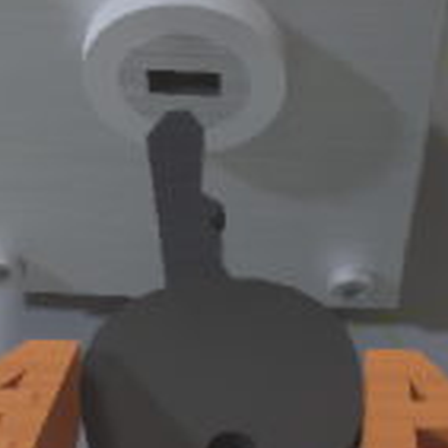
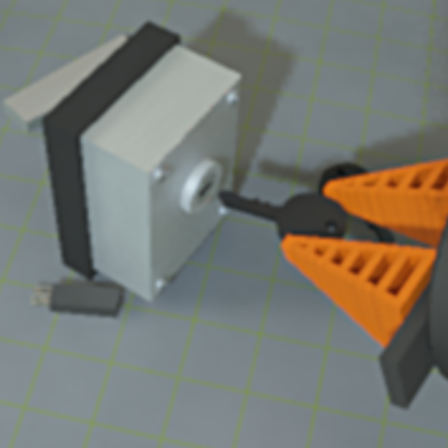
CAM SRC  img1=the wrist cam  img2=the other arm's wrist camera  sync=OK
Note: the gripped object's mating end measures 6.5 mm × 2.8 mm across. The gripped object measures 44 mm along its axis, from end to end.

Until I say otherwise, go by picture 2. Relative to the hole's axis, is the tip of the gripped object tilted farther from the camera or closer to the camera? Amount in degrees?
closer, 1°
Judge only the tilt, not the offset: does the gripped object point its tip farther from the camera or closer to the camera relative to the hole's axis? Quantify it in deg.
closer, 1°
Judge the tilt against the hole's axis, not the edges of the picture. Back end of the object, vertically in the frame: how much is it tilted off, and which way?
12°, up
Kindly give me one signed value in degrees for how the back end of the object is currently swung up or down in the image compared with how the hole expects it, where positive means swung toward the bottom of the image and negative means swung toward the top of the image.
-12°
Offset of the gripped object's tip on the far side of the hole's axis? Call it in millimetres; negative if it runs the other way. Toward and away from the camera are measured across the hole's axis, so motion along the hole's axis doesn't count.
-0.5
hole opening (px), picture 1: (183, 83)
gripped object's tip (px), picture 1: (179, 121)
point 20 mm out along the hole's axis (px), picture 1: (168, 251)
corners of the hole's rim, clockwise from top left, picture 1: (146, 68), (220, 72), (220, 96), (147, 93)
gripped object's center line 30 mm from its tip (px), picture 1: (217, 371)
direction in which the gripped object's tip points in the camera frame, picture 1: [-0.12, -0.82, 0.57]
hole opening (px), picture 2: (205, 188)
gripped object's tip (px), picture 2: (219, 194)
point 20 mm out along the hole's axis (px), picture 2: (256, 216)
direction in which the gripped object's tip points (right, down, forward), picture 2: [-0.89, -0.32, 0.32]
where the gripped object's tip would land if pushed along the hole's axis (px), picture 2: (205, 187)
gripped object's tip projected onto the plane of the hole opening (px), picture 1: (183, 78)
